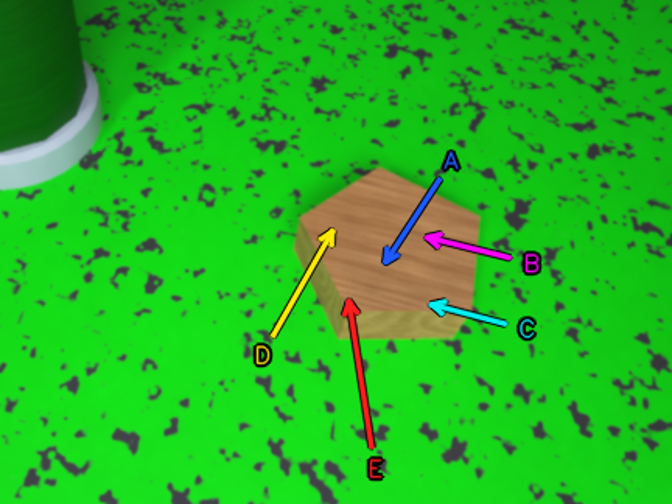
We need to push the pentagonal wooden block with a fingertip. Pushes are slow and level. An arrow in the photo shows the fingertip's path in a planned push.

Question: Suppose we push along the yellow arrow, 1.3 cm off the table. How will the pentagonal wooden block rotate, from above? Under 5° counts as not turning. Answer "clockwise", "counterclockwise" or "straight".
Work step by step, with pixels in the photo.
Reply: The push goes from (273, 335) to (332, 231).
In the photo, it goes mostly up.
The center of mass is at (388, 256).
The push's line passes left of the center of mass.
Pushing up, left of the center of mass, turns it clockwise.
Answer: clockwise
